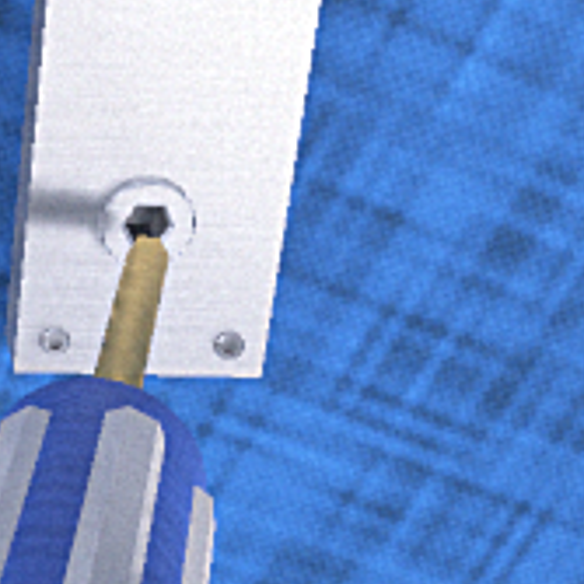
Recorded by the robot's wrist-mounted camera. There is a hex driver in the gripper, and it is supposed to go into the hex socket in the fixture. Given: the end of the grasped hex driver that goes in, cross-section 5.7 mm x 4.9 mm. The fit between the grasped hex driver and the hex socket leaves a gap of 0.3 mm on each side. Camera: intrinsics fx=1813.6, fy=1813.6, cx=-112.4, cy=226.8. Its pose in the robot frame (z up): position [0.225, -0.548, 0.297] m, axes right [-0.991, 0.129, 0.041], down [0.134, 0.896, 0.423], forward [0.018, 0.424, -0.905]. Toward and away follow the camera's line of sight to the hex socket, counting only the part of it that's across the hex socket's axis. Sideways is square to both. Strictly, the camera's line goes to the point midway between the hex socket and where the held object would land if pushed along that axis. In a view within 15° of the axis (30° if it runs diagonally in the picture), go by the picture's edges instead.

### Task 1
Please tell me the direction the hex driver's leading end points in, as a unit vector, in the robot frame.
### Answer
[-0.25, 0.09, -0.96]
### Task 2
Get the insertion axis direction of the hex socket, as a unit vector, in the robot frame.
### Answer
[0.00, 0.00, -1.00]
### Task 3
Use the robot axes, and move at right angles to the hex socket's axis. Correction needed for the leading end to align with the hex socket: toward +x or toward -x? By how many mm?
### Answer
1.6 mm -x
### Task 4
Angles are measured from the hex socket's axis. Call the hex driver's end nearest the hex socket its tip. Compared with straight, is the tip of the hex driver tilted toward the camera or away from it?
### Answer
The tip is tilted 9° away from the camera.
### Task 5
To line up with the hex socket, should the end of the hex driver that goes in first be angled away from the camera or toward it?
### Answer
toward
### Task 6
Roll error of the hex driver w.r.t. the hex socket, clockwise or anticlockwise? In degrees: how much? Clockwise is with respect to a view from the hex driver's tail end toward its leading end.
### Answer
2° anticlockwise
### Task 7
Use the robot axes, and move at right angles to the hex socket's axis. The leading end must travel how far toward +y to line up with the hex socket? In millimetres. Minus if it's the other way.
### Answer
0.9
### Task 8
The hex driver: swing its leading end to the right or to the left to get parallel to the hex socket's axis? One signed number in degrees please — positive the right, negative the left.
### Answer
-13
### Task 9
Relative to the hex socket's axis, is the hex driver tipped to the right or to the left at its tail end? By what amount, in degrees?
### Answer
13° left
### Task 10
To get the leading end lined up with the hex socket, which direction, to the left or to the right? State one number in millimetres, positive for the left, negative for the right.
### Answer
-1.3
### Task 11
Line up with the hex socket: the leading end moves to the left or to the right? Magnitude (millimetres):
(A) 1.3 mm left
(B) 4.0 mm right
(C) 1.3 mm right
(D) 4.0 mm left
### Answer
C
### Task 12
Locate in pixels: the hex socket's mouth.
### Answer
[148, 226]
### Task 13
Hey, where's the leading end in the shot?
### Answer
[148, 253]
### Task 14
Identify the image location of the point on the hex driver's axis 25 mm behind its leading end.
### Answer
[129, 330]
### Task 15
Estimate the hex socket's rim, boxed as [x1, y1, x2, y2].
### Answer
[126, 208, 169, 244]
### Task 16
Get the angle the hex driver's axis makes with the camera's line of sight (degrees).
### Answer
23
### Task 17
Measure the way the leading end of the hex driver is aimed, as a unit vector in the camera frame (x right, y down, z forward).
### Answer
[0.22, -0.36, 0.91]
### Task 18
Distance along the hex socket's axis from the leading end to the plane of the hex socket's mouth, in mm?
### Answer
9.8 mm
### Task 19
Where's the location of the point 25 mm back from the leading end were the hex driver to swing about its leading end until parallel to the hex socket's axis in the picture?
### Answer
[183, 343]
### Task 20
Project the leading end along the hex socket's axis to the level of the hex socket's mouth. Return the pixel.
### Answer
[136, 222]
